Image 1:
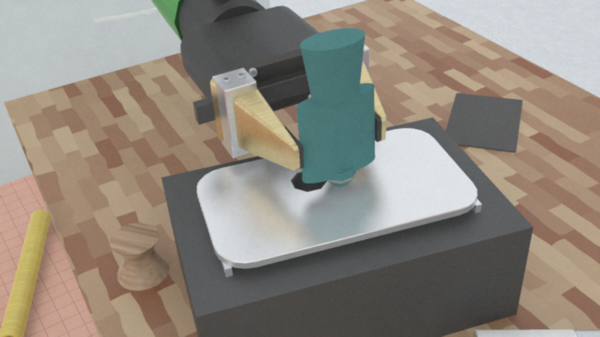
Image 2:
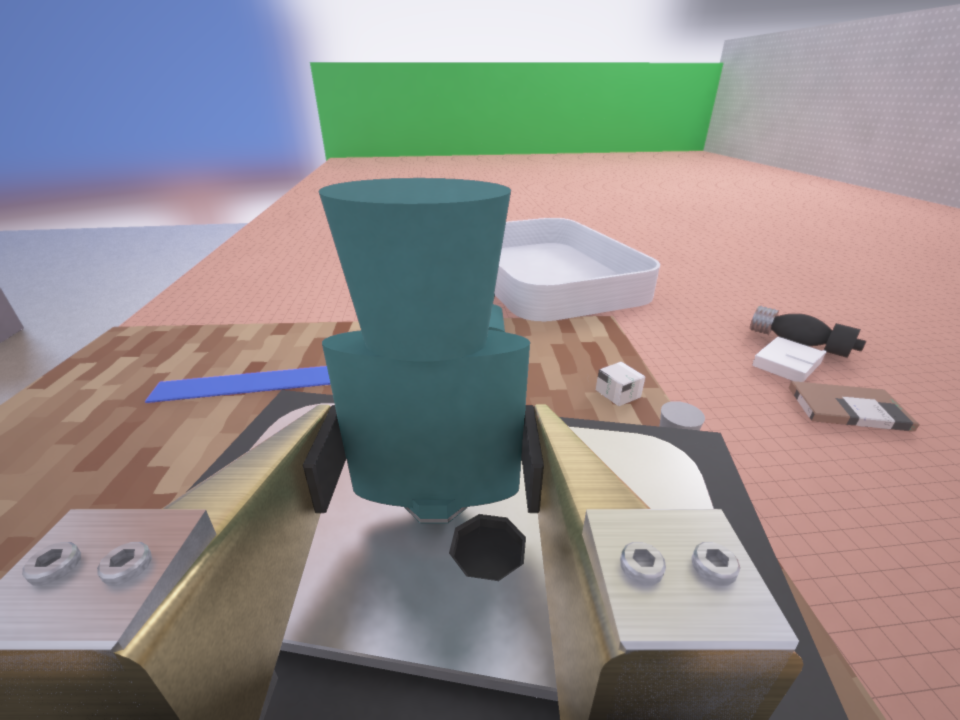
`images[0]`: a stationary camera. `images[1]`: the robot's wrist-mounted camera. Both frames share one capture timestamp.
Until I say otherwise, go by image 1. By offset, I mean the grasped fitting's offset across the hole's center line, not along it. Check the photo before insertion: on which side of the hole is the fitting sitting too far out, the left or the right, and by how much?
The right, 15.7 mm
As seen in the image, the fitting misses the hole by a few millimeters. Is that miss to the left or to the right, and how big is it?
To the right, 15.7 mm
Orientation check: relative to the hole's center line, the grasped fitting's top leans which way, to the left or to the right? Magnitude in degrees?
Left, 1 degree
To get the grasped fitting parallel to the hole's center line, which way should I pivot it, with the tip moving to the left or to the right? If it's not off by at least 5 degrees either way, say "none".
none
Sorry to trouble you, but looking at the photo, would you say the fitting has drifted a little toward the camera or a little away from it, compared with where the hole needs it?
toward
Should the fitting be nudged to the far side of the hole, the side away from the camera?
Yes
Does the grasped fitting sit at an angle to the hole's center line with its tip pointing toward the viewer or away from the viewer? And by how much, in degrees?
Toward, 1 degree
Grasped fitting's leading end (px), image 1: (340, 182)
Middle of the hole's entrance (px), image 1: (308, 180)
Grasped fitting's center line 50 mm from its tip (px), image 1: (335, 95)
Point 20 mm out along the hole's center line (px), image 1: (307, 148)
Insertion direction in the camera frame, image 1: [0.05, 0.81, 0.59]
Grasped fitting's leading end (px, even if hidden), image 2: (437, 511)
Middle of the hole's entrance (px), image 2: (488, 545)
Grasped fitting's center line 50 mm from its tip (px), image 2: (426, 340)
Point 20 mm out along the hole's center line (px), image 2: (488, 484)
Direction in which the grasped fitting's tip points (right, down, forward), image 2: [0.00, 0.84, 0.54]
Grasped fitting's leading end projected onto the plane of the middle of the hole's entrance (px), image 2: (437, 511)
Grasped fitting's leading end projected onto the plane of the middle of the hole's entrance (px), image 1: (340, 183)
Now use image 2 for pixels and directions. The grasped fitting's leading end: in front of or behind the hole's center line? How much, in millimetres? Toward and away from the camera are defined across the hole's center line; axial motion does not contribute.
Behind, 10.5 mm
